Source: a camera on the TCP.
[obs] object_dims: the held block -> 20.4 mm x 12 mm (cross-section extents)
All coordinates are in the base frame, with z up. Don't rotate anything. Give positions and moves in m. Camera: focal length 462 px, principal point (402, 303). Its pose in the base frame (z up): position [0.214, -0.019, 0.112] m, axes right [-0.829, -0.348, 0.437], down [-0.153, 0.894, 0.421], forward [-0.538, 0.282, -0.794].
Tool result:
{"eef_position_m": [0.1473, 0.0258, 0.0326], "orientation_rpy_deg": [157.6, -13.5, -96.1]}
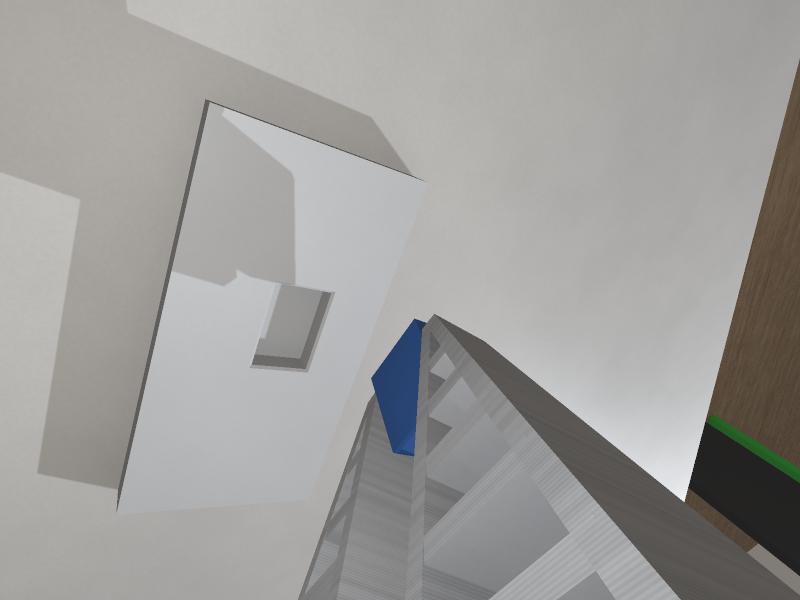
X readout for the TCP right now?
0.1473 m
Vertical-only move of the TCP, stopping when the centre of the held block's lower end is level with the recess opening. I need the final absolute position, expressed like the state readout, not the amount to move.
[0.1473, 0.0258, 0.0149]
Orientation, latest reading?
[157.6, -13.5, -96.1]
